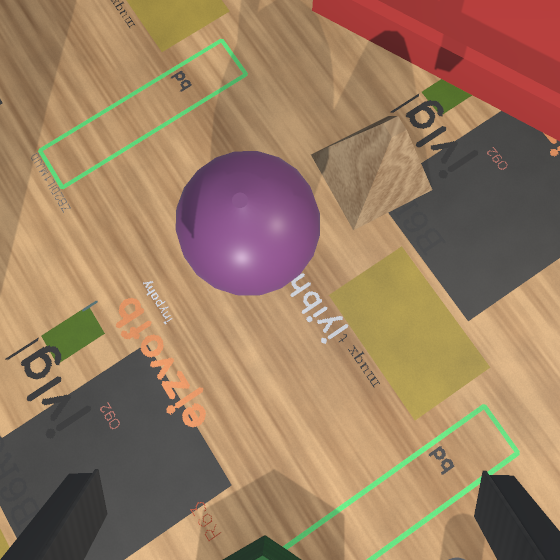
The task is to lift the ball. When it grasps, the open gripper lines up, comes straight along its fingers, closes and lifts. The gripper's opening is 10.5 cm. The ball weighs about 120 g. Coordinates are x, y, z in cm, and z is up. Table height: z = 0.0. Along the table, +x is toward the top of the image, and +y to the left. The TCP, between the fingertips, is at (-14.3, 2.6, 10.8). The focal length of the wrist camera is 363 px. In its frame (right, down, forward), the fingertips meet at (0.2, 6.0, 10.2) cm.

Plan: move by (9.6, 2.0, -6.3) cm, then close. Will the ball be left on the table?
No.

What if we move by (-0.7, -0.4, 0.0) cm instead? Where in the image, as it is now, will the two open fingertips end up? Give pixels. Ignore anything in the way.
(117, 516) and (495, 519)

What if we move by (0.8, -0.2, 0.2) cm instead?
(109, 462) and (486, 464)
